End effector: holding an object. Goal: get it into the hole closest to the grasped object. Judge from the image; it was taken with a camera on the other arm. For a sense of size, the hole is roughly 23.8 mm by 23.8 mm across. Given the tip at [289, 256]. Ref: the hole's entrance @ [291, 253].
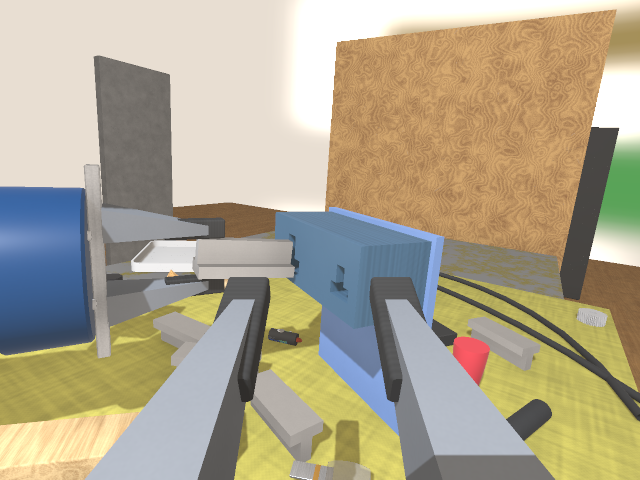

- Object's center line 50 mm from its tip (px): [208, 255]
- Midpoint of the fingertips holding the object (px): [223, 255]
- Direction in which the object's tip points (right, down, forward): [0.88, 0.03, 0.48]
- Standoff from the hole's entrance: 1 mm
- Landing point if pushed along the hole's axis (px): [290, 256]
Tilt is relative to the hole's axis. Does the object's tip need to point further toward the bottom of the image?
No
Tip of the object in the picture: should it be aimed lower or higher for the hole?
higher
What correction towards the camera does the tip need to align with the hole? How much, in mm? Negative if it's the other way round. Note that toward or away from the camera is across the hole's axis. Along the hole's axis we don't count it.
2
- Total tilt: 5°
